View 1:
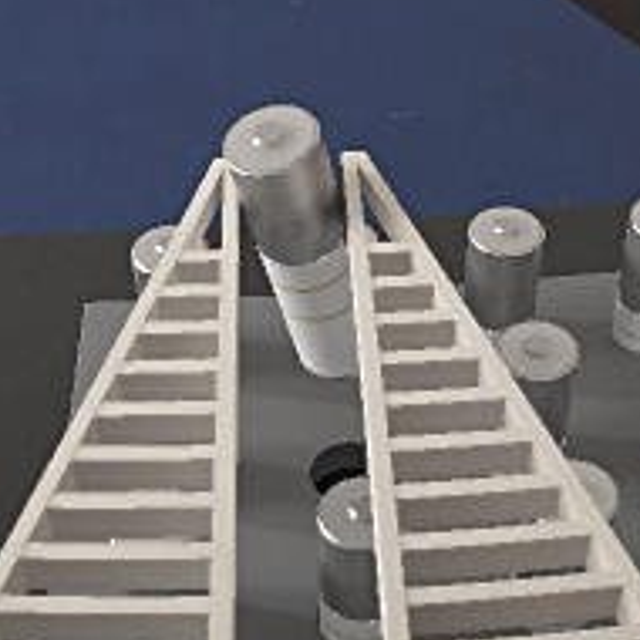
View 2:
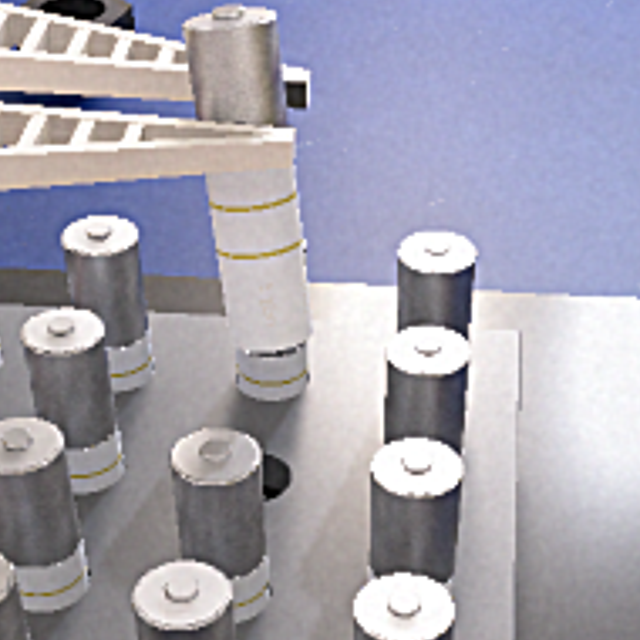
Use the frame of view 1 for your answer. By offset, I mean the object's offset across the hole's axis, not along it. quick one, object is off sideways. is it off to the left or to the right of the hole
to the left
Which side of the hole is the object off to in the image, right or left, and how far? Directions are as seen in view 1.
Left, 1.8 mm
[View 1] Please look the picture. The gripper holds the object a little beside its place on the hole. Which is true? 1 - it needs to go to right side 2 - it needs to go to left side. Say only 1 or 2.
1
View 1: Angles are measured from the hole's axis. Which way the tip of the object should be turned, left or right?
It should be turned to the left.
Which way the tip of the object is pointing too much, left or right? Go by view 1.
It points too much to the right.
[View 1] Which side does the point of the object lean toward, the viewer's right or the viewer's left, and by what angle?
The viewer's right, 11°
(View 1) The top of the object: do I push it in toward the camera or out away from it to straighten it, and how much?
Out away from the camera, 8 degrees
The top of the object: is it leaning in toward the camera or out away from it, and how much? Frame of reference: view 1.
In toward the camera, 8 degrees
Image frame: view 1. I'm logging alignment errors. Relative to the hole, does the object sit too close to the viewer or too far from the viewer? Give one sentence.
It sits too far from the viewer.
